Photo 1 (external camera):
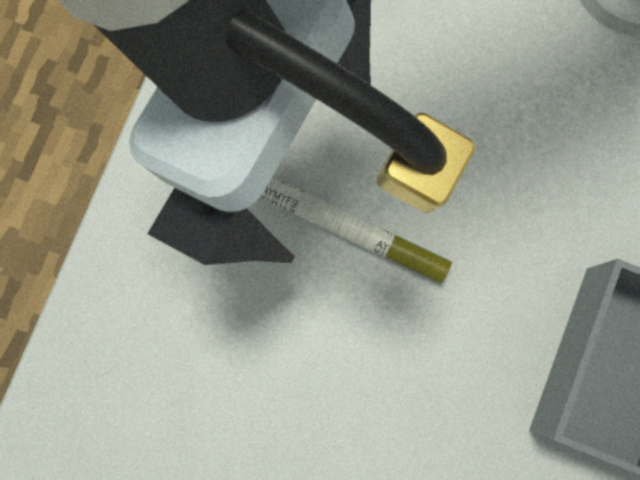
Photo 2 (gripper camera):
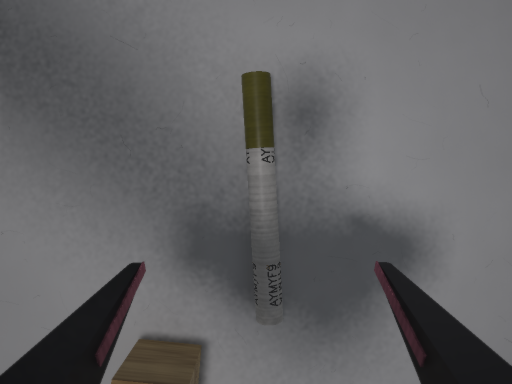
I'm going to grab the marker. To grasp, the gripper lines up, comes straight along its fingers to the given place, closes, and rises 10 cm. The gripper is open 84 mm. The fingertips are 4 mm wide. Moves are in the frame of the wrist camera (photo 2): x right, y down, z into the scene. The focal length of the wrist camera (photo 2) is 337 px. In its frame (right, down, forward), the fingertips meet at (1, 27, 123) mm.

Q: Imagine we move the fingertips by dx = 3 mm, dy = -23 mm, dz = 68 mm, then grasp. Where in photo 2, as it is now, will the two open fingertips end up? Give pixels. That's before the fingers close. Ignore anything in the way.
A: (189, 200) and (337, 199)

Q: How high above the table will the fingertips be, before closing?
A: 8 mm

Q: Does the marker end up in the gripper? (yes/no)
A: yes

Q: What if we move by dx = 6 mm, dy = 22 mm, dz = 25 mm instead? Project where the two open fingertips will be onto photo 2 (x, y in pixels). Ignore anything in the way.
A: (178, 302) and (369, 302)

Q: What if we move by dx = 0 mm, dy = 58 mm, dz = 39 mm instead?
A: (171, 368) and (346, 368)

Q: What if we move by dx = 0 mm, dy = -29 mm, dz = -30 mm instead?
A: (110, 187) and (412, 186)

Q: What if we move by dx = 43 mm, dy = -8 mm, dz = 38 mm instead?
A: (259, 232) and (435, 232)
